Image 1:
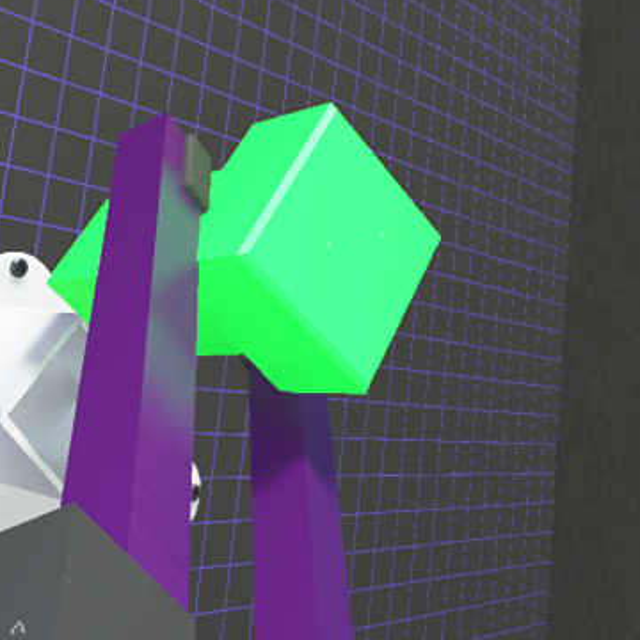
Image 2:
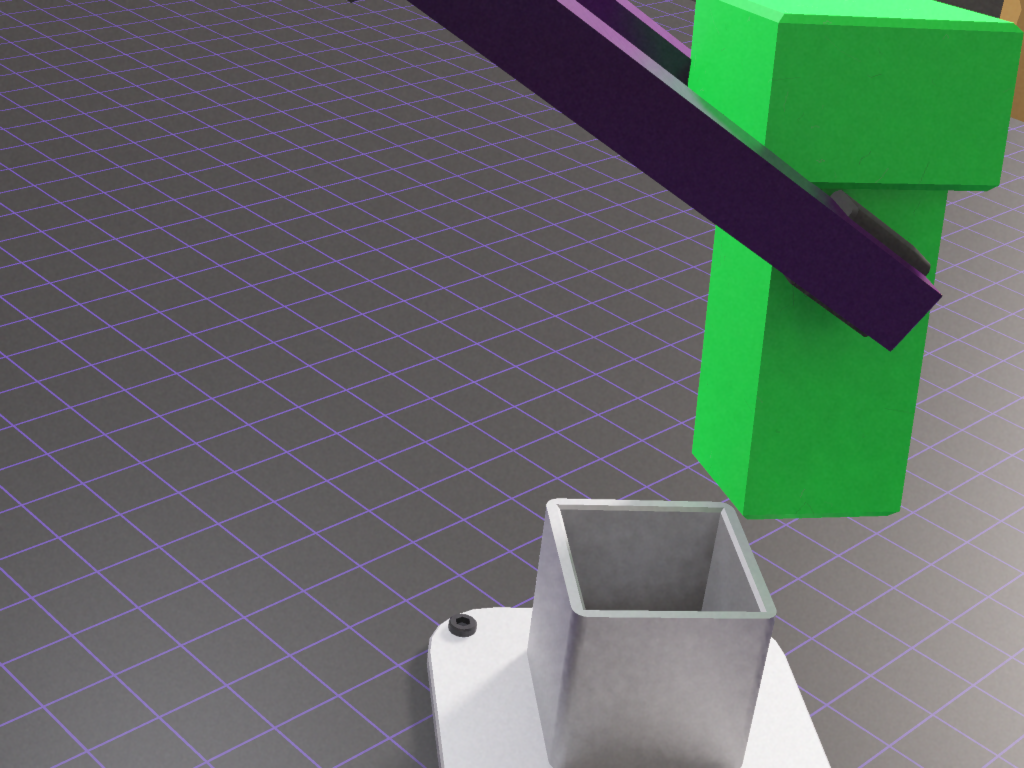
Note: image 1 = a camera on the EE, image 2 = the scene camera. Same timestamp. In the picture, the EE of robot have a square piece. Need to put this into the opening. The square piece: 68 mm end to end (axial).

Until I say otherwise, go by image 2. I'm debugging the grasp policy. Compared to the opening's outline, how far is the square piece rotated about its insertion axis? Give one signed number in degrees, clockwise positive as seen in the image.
-4°
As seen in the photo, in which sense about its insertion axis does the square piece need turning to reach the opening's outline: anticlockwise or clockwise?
clockwise
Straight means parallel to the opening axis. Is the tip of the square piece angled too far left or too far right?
Too far right
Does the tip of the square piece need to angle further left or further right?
Further left
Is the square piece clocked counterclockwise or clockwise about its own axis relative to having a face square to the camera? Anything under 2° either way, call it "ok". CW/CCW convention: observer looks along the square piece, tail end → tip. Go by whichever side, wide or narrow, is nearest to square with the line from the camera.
Counterclockwise
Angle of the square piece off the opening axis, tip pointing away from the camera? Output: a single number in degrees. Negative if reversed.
-9
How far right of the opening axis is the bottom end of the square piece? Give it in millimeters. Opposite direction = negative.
16.1
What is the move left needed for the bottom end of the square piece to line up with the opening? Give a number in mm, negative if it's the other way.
16.1
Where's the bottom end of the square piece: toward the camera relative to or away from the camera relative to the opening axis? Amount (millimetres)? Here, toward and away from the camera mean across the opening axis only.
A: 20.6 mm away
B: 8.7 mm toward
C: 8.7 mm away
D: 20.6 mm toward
A
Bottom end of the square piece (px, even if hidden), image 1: (113, 277)
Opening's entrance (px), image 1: (78, 407)
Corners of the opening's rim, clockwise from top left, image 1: (82, 324), (140, 400), (74, 493), (9, 416)
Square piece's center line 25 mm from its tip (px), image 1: (186, 267)
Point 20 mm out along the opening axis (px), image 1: (147, 421)
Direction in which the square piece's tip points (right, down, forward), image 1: [-0.66, 0.18, 0.73]
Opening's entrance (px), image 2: (657, 556)
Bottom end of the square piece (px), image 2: (791, 488)
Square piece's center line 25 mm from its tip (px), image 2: (812, 320)
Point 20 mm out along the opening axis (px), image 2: (680, 427)
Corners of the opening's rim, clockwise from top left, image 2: (560, 506), (721, 509), (761, 609), (586, 607)
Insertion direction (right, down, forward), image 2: [-0.10, 0.87, 0.48]
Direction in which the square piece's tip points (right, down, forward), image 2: [-0.06, 0.94, 0.33]
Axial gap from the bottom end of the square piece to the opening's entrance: 2.0 mm
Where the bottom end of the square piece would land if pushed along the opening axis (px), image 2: (788, 500)
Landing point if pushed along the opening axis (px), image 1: (106, 276)
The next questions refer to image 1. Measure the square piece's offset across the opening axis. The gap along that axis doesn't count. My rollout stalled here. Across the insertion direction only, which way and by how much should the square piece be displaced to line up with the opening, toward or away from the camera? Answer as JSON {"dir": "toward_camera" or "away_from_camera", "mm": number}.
{"dir": "toward_camera", "mm": 1.8}
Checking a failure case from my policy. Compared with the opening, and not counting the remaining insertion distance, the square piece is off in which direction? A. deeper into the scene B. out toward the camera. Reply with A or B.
A
